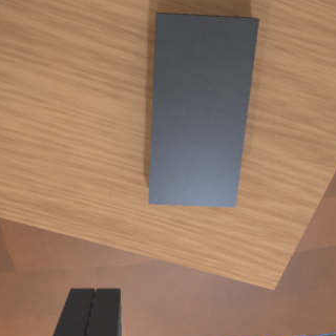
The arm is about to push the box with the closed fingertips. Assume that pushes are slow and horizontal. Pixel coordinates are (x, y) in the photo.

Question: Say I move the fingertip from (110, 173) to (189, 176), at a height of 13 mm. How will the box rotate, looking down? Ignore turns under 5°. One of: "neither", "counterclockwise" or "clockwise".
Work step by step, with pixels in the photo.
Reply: In the photo, it goes mostly right.
The center of mass is at (197, 114).
The push's line passes below the center of mass.
Pushing right, below the center of mass, turns it counterclockwise.
Answer: counterclockwise
